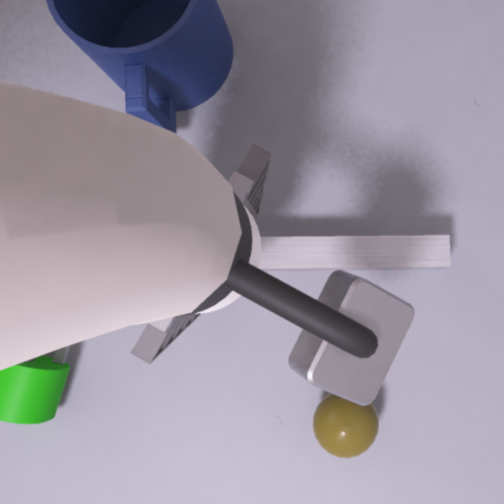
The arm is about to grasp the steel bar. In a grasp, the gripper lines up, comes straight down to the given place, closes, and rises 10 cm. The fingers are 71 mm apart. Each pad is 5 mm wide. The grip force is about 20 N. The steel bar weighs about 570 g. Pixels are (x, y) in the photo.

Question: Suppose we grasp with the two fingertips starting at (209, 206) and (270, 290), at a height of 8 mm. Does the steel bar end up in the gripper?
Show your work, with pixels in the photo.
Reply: Way in: clear.
The fingers overlap it by 19 mm from their tips.
They meet a corner or a slope.
That's too steep for friction to hold.
Answer: No
